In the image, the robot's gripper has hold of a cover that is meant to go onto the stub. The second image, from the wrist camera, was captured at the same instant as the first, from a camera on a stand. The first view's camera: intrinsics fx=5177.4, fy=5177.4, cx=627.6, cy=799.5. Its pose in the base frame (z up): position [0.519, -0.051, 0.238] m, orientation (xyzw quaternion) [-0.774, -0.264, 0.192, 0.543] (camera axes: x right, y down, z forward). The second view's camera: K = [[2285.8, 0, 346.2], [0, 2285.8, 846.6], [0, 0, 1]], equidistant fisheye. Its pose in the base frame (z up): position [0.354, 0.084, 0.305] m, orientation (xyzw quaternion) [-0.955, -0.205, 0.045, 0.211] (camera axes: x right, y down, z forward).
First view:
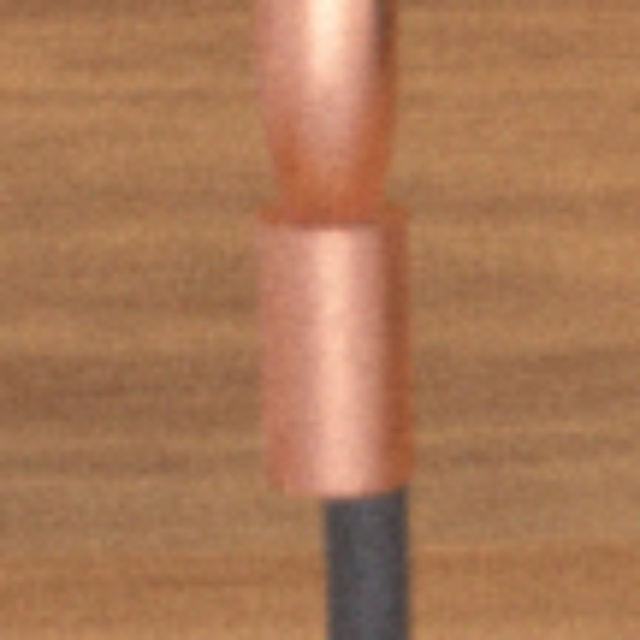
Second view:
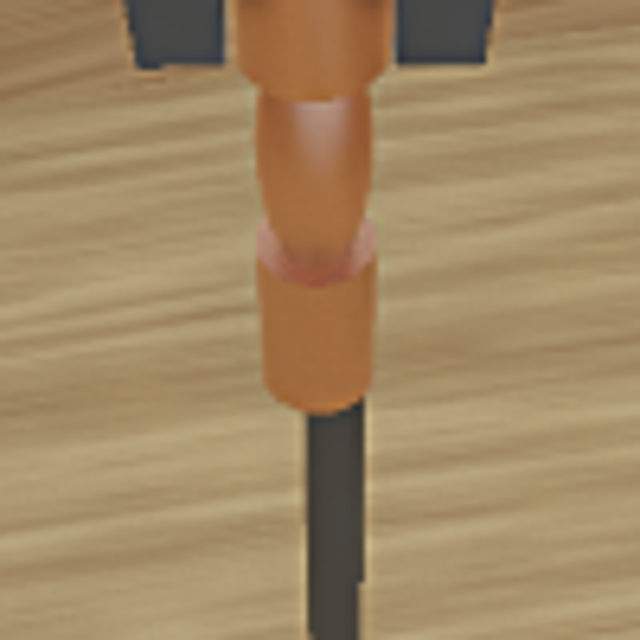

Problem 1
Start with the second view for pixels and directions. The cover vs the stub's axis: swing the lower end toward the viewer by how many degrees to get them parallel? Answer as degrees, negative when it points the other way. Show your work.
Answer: Lower end at (318, 370)
30 mm back along its center line: (314, 137)
If it were straight, that would be at (314, 137)
The difference has a component of 0.0 px away from the viewer
At about 9.48 px/mm, that's 0.0 / 9.48 = 0.0 mm
Its top leans asin(0.0 / 30) = 0° that way
Answer: 0
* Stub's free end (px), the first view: (365, 486)
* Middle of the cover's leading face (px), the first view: (339, 477)
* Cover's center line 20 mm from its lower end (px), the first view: (330, 176)
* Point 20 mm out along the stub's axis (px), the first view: (356, 186)
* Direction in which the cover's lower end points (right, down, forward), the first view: [0.01, 0.94, 0.34]
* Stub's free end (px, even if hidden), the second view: (333, 363)
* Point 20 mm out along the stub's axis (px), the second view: (332, 215)
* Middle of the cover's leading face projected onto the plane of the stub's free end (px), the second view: (318, 376)
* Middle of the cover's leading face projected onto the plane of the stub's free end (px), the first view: (340, 491)

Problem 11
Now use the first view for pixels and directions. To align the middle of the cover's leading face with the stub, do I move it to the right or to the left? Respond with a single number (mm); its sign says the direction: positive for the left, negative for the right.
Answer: -1.7

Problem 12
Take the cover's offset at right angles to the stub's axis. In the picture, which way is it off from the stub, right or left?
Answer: left
